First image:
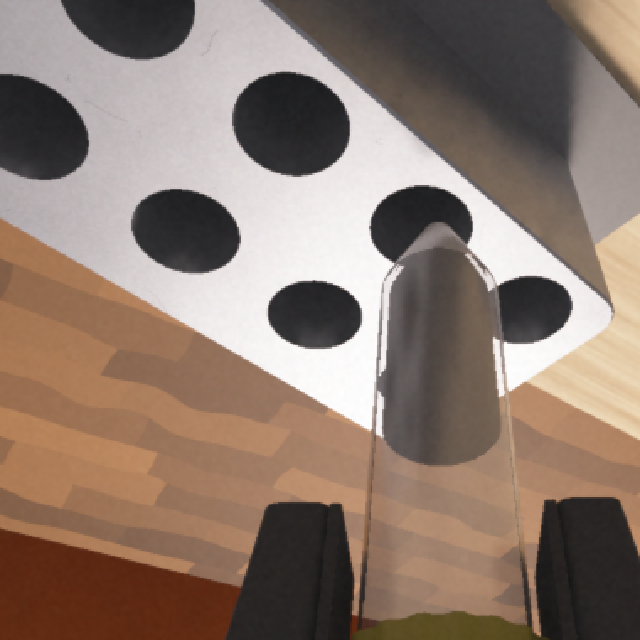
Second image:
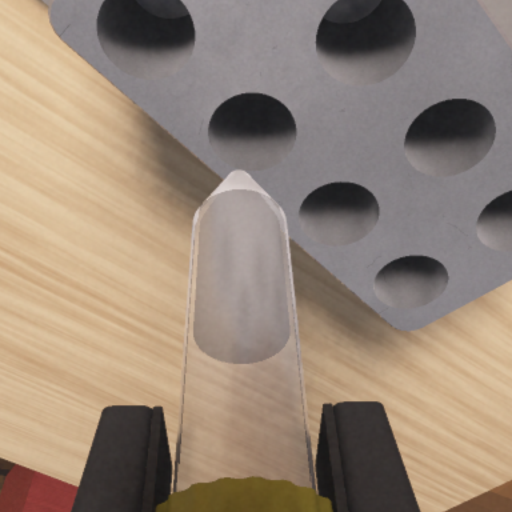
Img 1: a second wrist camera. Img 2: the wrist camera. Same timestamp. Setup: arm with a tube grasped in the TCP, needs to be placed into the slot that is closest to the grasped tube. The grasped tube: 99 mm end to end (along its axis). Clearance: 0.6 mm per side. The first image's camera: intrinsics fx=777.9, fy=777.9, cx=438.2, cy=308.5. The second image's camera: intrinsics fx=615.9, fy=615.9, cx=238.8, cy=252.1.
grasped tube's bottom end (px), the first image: [438, 232]
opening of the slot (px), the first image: [421, 229]
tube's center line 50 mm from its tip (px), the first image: [441, 408]
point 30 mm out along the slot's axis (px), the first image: [426, 317]
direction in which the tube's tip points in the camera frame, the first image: [-0.01, -0.66, 0.75]
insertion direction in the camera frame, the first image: [-0.05, -0.68, 0.73]
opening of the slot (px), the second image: [252, 133]
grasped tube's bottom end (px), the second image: [238, 178]
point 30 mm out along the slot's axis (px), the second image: [250, 197]
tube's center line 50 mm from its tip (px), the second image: [241, 317]
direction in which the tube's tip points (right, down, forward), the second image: [-0.01, -0.66, 0.75]
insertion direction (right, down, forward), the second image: [0.03, -0.65, 0.76]
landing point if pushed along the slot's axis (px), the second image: [240, 156]
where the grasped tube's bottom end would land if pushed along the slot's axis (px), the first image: [435, 202]

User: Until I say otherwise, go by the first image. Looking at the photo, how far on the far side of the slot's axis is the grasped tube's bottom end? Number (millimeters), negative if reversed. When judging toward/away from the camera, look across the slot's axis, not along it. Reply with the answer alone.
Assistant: -7.2

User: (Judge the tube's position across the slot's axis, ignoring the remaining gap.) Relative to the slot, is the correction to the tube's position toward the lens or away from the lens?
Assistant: Away from the lens

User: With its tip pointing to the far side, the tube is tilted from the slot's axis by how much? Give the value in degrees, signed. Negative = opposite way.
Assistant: 1

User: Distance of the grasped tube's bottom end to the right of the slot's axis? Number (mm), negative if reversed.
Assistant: 3.7

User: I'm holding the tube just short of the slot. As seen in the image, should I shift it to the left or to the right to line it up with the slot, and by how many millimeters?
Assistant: To the left, 3.7 mm

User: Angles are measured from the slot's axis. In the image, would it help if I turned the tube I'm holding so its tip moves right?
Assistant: No

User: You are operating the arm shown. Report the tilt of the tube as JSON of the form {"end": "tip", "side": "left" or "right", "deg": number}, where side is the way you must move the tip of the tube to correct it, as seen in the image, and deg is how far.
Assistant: {"end": "tip", "side": "left", "deg": 2}

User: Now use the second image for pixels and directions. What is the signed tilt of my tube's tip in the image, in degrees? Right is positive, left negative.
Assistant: -2°
